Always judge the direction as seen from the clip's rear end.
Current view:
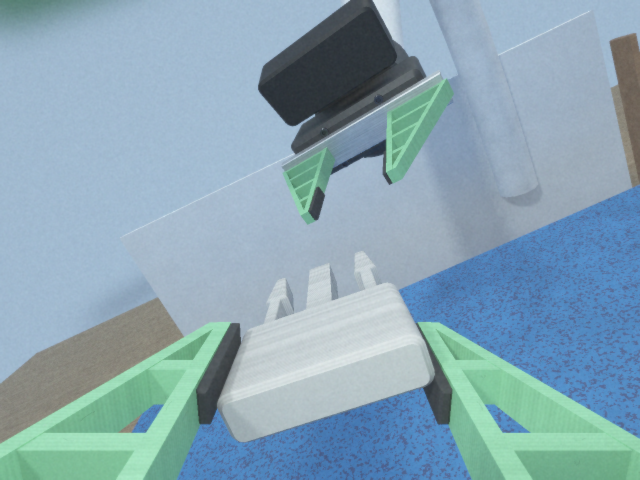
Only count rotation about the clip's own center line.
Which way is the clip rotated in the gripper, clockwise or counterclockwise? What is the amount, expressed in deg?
20° counterclockwise
